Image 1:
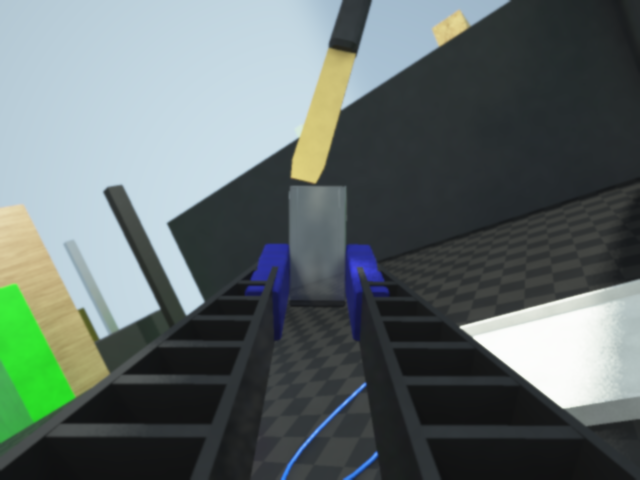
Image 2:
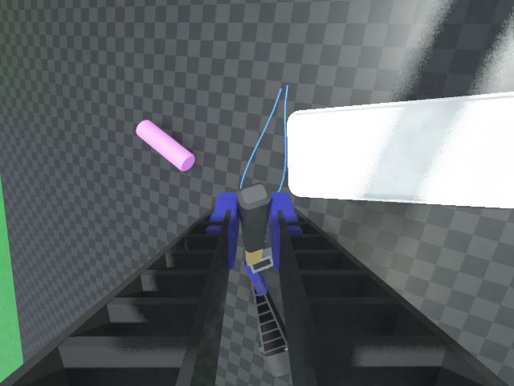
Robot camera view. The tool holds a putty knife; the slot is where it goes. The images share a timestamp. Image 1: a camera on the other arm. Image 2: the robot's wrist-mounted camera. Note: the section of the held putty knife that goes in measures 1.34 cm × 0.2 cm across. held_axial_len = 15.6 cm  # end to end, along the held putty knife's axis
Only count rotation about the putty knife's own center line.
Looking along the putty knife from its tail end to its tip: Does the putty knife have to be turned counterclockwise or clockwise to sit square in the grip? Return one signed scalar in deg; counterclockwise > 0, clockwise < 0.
-19

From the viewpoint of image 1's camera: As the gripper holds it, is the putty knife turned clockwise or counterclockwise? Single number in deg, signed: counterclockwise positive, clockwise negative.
-19

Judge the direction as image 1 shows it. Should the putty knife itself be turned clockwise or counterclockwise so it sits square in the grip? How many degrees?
counterclockwise, 19°

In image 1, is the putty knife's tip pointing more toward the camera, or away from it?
toward

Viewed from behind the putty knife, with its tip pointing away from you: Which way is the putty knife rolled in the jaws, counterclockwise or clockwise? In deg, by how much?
counterclockwise, 19°

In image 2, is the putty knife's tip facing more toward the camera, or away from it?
away
